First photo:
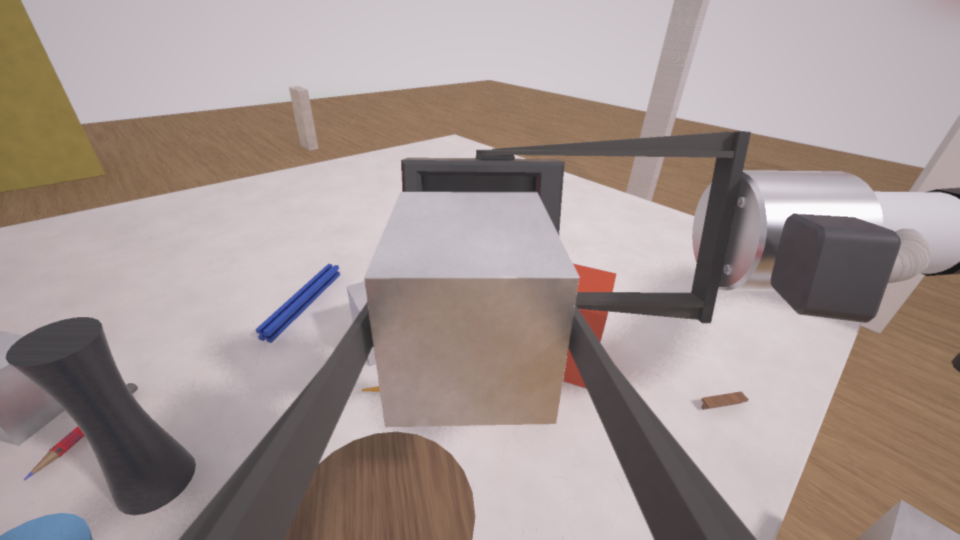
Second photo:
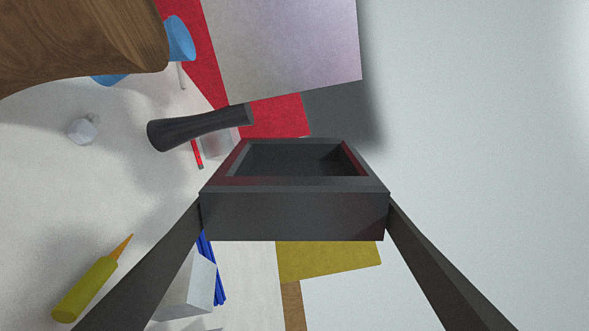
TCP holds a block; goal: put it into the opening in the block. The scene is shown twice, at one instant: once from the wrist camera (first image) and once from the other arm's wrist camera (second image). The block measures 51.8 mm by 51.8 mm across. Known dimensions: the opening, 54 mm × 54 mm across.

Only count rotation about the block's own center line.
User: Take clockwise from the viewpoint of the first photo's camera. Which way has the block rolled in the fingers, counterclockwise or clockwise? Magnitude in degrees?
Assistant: 0.1° clockwise
